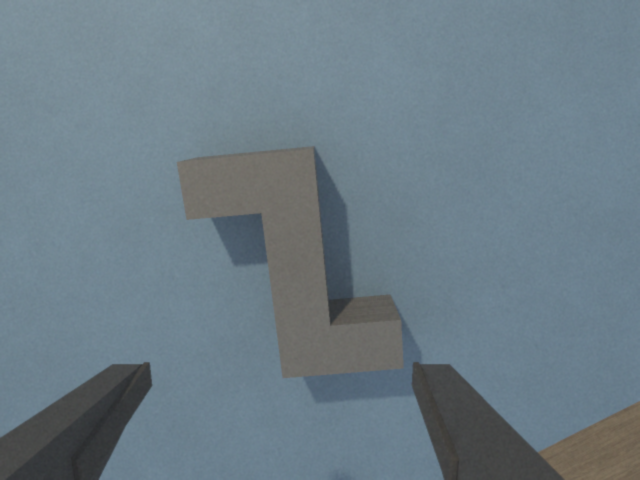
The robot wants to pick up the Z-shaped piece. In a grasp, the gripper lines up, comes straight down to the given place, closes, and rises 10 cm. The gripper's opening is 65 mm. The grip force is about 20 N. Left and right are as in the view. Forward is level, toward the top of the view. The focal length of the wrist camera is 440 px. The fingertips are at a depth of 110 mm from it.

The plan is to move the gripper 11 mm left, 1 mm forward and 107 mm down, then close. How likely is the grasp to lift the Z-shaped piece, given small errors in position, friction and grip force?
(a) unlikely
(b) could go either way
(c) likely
c

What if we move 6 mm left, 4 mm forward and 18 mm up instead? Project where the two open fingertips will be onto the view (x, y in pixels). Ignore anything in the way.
(87, 405) and (400, 405)

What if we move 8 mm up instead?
(139, 390) and (418, 391)
